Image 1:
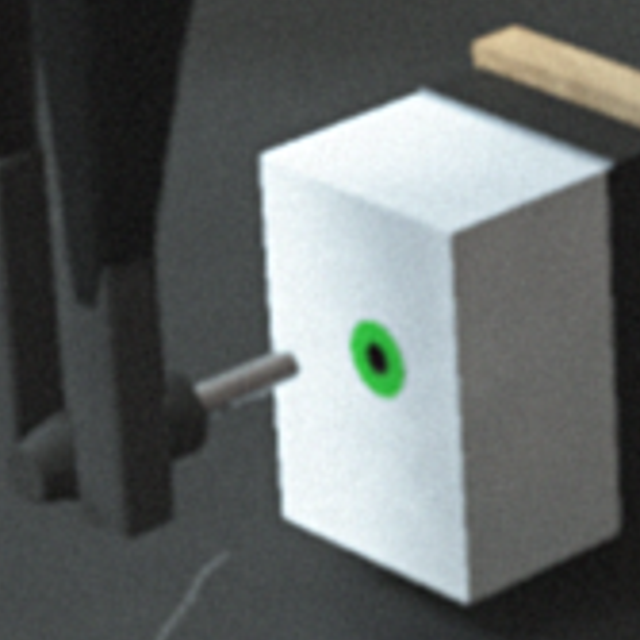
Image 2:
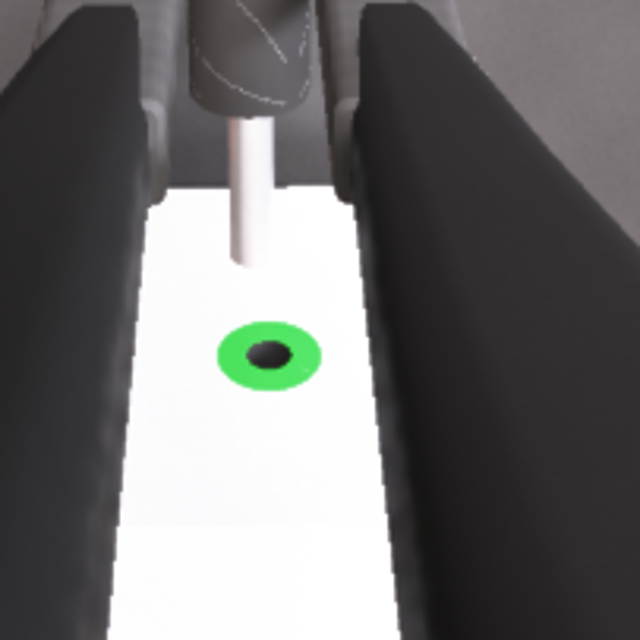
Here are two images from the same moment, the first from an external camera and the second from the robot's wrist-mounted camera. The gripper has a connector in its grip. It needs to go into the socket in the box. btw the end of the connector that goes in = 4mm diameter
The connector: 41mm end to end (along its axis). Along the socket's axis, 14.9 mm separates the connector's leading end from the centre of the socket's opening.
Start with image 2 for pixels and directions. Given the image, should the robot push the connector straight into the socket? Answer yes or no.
No. Move the connector 1.7 mm right and 5.4 mm farther from the camera. Then guide it straight in.
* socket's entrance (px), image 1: (377, 359)
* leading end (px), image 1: (293, 362)
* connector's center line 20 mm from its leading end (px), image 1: (166, 416)
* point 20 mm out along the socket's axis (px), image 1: (254, 411)
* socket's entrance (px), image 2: (269, 355)
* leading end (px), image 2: (250, 260)
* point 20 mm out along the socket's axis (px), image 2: (268, 179)
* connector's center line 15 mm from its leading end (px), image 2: (249, 117)
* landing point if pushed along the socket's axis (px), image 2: (251, 393)
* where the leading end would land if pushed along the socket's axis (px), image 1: (384, 324)
